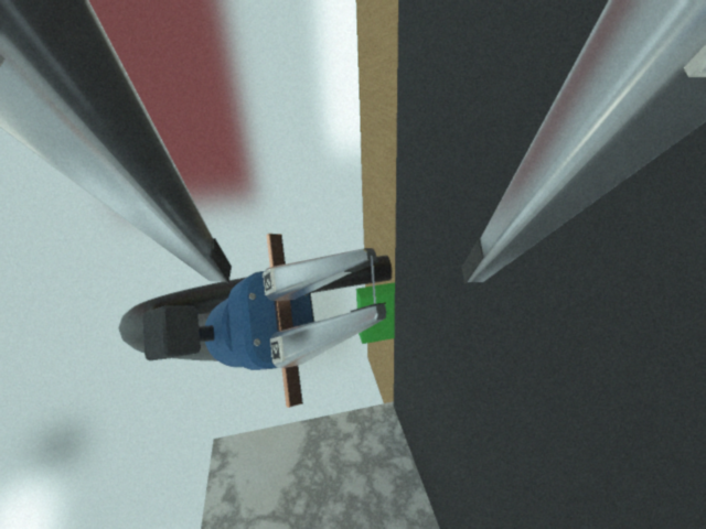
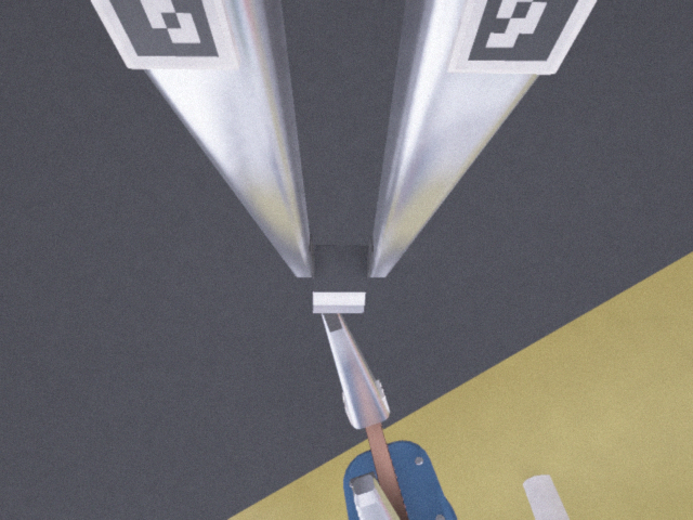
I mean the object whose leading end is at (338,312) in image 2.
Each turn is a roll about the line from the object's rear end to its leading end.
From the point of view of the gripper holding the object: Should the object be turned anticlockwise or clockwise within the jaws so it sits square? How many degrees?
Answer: clockwise, 6 degrees

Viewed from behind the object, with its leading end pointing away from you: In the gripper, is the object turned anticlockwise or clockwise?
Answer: anticlockwise

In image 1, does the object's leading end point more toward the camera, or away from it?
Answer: toward
